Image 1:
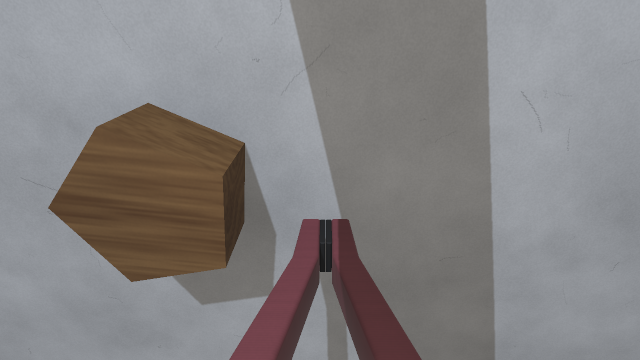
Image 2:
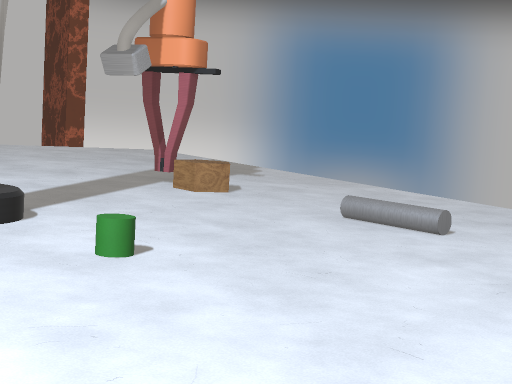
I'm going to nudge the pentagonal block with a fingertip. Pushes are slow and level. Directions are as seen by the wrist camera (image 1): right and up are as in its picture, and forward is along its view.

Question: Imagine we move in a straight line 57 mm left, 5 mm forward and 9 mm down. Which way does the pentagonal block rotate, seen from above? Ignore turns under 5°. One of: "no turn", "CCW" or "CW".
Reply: CW

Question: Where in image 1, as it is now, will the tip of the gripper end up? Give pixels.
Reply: [193, 251]

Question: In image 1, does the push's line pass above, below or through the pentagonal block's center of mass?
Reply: Below it

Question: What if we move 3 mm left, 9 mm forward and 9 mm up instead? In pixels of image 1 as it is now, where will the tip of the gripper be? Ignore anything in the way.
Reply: [317, 208]

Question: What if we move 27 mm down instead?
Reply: [325, 298]

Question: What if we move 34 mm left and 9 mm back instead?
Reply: [237, 238]
